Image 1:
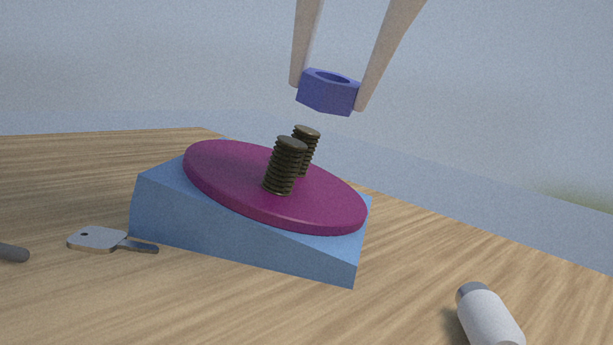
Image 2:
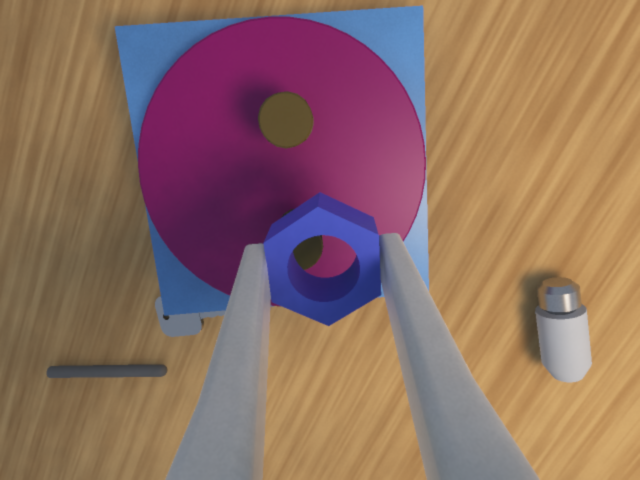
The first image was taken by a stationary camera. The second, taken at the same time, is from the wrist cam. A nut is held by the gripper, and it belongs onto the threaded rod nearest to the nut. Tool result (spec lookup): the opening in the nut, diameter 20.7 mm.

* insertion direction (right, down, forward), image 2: [-0.04, -0.23, 0.97]
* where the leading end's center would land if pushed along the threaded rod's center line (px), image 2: (322, 230)
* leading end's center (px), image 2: (324, 248)
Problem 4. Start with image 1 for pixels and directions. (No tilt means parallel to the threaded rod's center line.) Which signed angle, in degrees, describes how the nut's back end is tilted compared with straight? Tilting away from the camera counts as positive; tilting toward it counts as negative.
-6°
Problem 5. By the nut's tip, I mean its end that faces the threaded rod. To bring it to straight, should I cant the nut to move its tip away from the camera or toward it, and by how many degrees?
Tip toward the camera, 6°
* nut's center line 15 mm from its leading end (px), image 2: (323, 266)
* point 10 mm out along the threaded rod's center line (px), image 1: (298, 125)
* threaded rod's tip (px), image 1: (292, 141)
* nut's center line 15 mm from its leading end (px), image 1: (331, 80)
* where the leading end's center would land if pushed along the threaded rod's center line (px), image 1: (310, 145)
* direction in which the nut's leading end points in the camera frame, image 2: [0.01, -0.34, 0.94]
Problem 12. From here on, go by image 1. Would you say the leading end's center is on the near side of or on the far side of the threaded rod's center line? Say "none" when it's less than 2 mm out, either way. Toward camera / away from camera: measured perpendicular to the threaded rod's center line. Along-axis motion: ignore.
far side
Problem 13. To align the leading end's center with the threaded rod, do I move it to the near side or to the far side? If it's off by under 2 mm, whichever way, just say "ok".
near side
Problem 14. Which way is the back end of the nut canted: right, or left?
It's canted left.
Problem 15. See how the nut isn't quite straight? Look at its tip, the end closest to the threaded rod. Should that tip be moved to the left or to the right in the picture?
Left
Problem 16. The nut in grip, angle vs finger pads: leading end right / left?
right
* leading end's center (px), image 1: (324, 105)
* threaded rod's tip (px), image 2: (297, 247)
